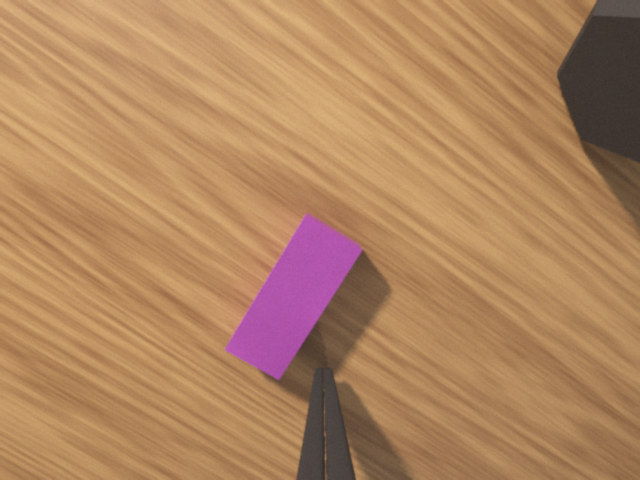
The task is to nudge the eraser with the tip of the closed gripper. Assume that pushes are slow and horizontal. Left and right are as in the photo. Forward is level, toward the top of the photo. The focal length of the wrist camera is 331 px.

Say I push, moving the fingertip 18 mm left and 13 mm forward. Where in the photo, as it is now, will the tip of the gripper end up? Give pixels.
[274, 340]

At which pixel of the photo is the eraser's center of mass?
[293, 295]

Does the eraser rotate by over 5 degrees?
Yes

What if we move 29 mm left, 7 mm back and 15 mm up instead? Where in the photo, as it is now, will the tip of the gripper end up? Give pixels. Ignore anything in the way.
[234, 419]

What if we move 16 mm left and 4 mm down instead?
[282, 367]

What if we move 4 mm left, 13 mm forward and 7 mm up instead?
[313, 348]
